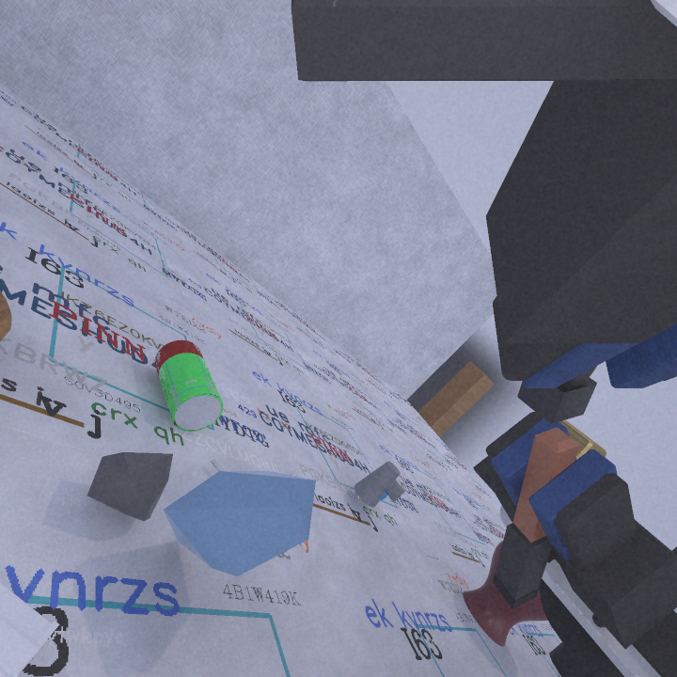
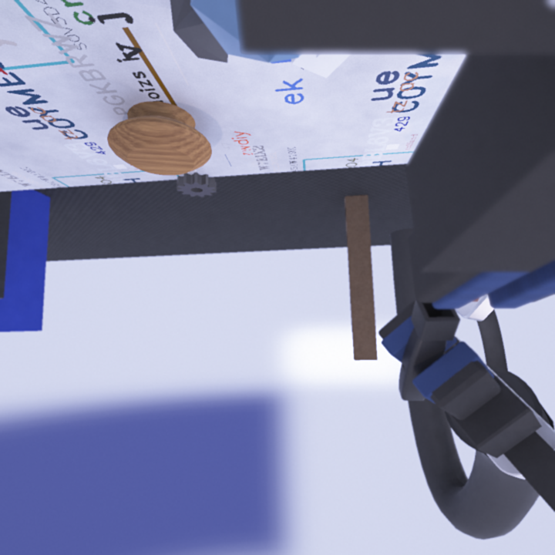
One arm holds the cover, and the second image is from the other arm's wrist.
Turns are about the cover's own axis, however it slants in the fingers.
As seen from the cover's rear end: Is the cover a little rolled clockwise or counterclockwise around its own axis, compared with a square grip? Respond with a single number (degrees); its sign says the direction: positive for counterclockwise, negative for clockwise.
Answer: 23.2
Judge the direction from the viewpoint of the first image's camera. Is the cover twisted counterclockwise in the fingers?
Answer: Yes
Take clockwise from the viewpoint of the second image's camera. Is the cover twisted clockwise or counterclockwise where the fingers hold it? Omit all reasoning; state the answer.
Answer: Clockwise
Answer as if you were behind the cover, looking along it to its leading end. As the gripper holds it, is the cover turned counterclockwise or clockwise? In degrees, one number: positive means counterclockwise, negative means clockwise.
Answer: 23.2
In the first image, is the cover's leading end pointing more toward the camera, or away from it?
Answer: Away
